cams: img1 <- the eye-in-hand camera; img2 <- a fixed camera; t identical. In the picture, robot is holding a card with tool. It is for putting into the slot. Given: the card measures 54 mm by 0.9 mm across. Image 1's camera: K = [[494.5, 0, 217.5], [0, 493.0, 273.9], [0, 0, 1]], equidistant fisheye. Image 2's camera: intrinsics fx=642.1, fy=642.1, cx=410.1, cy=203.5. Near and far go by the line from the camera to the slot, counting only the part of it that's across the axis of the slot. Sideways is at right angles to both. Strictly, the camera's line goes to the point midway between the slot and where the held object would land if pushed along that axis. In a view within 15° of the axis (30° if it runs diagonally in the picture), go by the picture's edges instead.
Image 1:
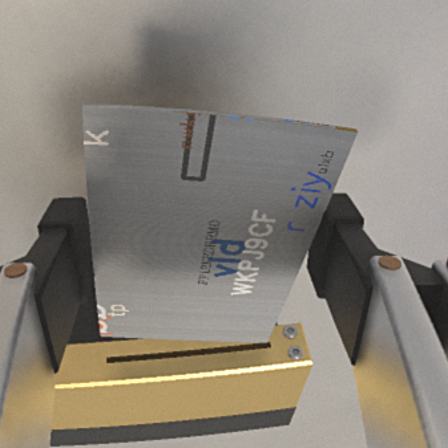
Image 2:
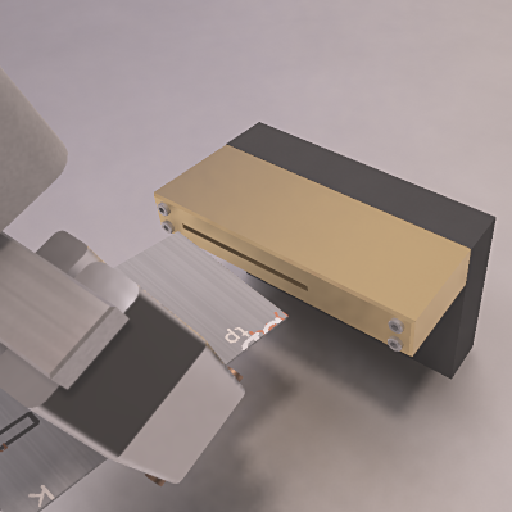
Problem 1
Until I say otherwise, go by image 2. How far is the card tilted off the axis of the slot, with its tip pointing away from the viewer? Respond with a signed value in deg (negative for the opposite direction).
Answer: -2

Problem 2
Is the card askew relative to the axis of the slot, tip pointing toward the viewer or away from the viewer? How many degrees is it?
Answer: toward, 2 degrees

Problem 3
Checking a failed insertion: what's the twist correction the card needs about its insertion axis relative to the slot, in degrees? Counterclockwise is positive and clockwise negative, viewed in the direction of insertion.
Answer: 5°

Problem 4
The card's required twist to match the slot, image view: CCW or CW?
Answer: CCW

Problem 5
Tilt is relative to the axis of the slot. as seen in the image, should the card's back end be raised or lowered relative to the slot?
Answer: it should be lowered.

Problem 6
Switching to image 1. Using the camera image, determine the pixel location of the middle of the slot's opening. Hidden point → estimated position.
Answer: (188, 353)

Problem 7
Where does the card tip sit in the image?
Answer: (184, 339)

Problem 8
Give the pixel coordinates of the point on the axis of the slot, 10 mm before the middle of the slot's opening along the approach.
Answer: (187, 337)

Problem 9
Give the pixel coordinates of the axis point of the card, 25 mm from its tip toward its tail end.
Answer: (192, 295)

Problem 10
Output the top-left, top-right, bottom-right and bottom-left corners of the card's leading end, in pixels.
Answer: (105, 334), (262, 340), (262, 343), (105, 336)

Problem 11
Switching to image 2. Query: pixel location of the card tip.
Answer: (230, 272)

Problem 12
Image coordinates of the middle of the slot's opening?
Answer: (242, 255)

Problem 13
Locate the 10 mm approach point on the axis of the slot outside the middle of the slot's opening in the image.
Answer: (221, 273)

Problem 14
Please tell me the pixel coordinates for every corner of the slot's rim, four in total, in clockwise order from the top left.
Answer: (182, 223), (307, 286), (307, 291), (183, 228)

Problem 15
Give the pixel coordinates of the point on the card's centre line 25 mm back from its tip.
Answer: (167, 314)

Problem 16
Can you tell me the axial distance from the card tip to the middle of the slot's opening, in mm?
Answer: 6.9 mm

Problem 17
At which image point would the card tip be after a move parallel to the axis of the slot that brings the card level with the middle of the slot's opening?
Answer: (245, 259)

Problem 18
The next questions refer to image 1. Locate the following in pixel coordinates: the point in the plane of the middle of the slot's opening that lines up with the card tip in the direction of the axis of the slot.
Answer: (185, 350)
